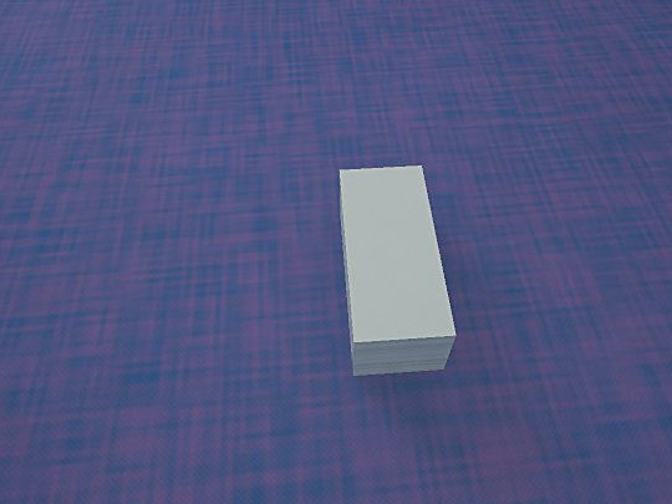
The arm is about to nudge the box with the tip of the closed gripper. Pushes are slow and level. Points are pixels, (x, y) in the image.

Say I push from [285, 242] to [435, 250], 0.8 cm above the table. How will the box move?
It slides, and turns clockwise by about 60° (seen from above).
